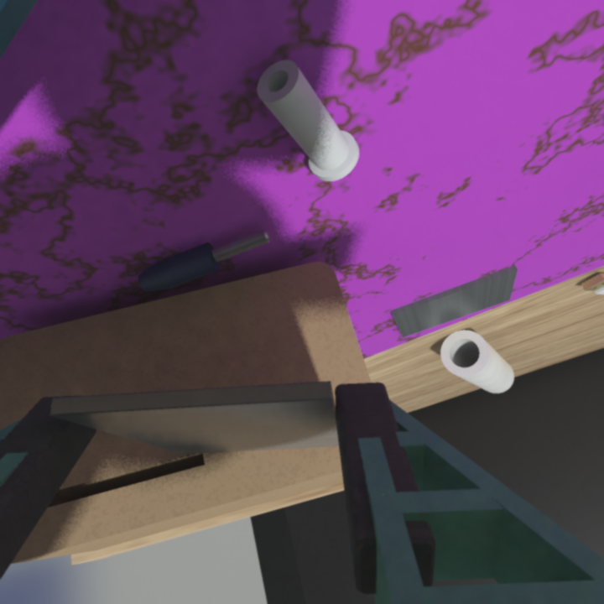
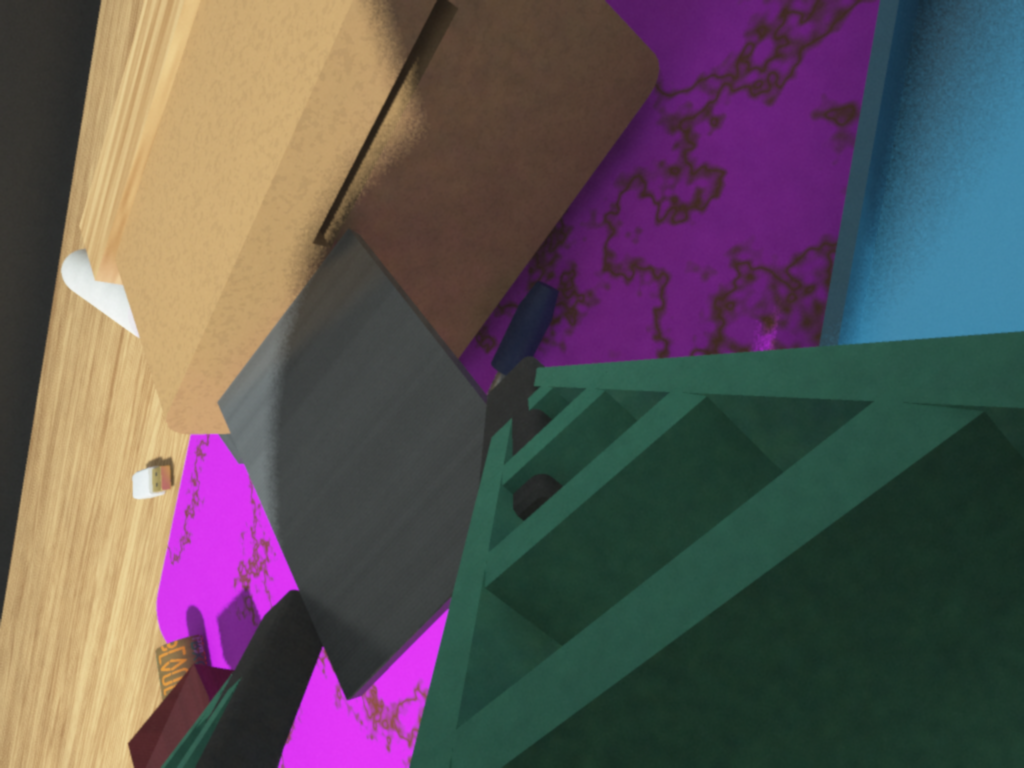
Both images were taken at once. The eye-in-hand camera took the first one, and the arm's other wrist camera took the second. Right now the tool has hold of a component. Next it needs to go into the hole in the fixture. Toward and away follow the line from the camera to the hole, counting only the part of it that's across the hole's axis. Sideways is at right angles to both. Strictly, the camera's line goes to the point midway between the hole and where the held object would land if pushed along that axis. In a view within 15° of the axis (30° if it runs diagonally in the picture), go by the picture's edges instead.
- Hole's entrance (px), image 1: [123, 479]
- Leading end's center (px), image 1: [260, 445]
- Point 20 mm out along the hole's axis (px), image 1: [90, 473]
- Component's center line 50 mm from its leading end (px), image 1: [210, 412]
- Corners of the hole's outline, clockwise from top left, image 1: [40, 494], [202, 450], [204, 464], [40, 509]
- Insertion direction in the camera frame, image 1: [0.03, 0.41, 0.91]
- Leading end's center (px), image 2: [285, 320]
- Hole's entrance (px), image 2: [379, 136]
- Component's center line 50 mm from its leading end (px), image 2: [408, 530]
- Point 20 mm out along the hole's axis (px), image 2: [434, 205]
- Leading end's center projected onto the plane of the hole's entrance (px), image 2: [281, 312]
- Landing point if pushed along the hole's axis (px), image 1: [261, 446]

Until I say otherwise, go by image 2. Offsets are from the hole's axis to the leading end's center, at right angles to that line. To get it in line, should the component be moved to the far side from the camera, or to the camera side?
To the camera side, 22.7 mm.

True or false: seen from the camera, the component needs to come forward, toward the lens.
True

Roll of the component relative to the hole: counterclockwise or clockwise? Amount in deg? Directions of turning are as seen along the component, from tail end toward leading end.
Clockwise, 12°

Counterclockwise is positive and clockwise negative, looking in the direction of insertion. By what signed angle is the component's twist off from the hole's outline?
-12°

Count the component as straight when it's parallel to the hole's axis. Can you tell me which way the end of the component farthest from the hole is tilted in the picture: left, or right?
Right

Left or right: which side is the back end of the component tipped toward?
Right

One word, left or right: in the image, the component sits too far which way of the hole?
left

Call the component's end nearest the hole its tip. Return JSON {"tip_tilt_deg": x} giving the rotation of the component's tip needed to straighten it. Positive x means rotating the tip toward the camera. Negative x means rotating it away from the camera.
{"tip_tilt_deg": 3}

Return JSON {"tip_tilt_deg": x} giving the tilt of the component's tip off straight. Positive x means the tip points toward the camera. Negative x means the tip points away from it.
{"tip_tilt_deg": -3}

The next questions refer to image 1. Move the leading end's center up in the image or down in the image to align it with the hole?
Down

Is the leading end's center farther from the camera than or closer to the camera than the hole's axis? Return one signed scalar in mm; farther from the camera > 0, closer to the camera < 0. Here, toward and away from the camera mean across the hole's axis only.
-31.7

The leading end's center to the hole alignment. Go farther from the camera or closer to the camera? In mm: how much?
Farther, 31.7 mm
